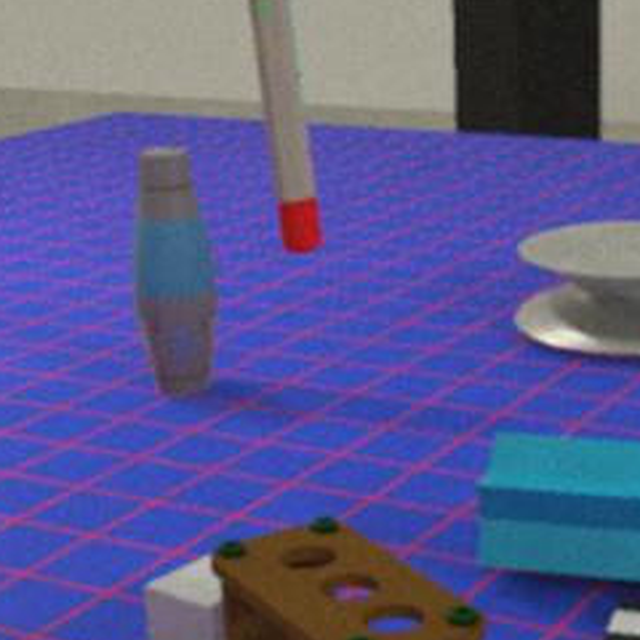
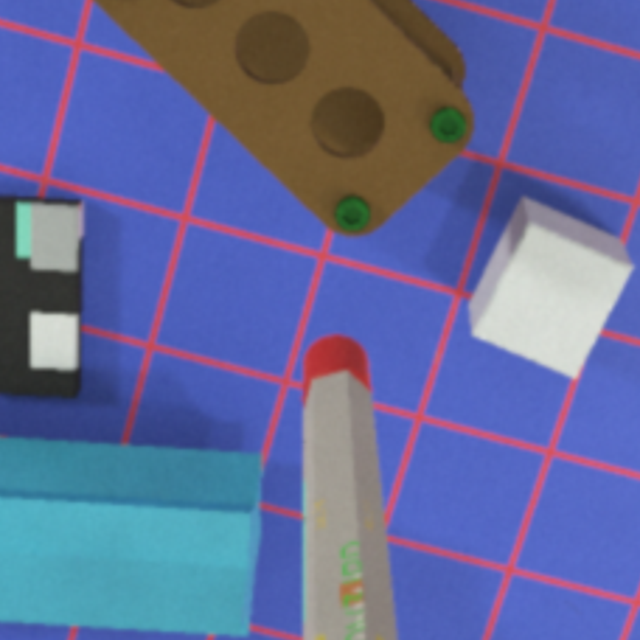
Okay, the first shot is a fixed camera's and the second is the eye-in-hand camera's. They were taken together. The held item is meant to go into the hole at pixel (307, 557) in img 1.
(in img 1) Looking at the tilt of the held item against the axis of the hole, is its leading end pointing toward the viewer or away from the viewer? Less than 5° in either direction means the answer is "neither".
neither
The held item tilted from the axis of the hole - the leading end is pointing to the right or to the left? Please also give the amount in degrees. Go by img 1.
Right, 4°
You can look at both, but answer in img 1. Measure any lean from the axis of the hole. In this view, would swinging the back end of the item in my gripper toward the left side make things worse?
Yes
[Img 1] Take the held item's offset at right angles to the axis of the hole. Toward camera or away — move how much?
14.3 mm toward the camera.
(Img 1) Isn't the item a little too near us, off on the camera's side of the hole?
No
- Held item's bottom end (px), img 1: (303, 249)
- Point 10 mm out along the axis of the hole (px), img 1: (305, 516)
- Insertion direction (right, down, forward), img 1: [0.02, 0.94, 0.35]
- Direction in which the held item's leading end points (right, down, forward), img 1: [0.10, 0.94, 0.34]
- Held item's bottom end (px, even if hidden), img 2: (335, 361)
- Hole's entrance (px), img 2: (347, 123)
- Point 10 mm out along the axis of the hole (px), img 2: (345, 138)
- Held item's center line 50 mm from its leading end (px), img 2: (346, 588)
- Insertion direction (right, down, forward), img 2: [-0.01, -0.22, 0.98]
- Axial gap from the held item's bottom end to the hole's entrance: 66.5 mm
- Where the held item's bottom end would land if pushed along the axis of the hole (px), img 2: (356, 201)
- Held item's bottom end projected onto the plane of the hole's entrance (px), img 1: (319, 532)
